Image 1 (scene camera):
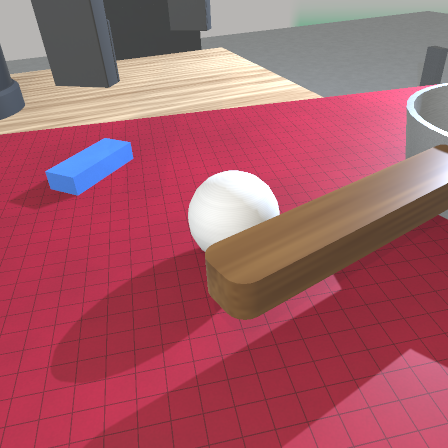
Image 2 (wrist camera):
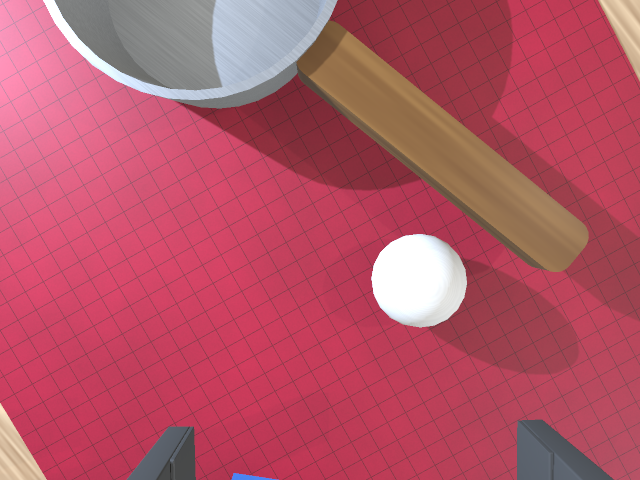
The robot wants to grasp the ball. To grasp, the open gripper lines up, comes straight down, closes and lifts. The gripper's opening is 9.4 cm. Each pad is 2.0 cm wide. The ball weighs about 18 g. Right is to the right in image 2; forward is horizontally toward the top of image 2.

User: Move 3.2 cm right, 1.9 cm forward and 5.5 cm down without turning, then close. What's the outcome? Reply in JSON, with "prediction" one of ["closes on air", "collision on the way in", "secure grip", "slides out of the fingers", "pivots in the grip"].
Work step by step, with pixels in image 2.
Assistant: Open fingertips: (307, 343) and (536, 339)
Their height above the table: 2.3 cm
Way in: clear.
The fingers overlap it by 0.8 cm from their tips.
They meet a corner or a slope.
That's too steep for friction to hold.
Answer: {"prediction": "slides out of the fingers"}
